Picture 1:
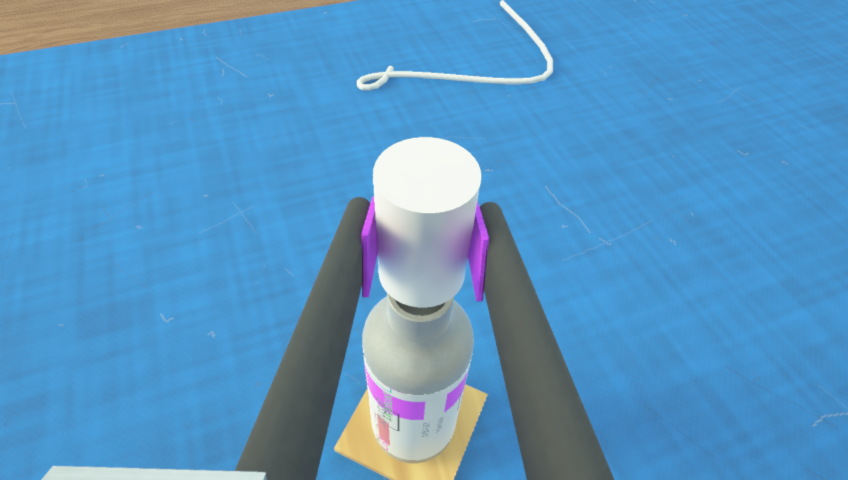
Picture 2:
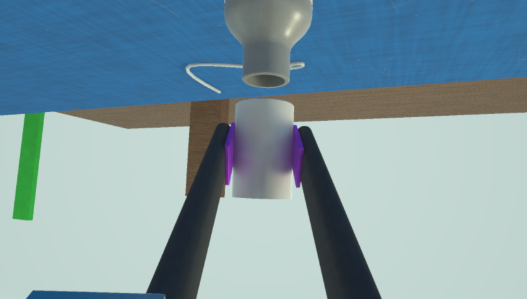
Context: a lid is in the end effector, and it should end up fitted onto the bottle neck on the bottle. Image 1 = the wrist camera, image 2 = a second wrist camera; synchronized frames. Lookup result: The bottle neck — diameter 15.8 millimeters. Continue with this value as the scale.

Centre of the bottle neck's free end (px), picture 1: [420, 291]
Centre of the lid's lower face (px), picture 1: [421, 271]
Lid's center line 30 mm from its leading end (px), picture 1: [427, 172]
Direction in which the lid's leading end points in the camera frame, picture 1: [-0.03, 0.63, 0.78]
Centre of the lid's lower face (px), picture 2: [264, 105]
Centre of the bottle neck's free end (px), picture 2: [265, 81]
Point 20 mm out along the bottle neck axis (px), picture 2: [263, 140]
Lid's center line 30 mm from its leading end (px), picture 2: [261, 197]
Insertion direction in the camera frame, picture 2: [0.03, -0.99, 0.11]
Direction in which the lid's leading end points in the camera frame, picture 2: [0.03, -0.99, 0.11]
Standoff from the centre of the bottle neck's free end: 8 mm
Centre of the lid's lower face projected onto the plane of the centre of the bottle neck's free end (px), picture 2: [265, 81]
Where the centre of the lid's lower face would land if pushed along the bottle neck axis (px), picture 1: [420, 291]
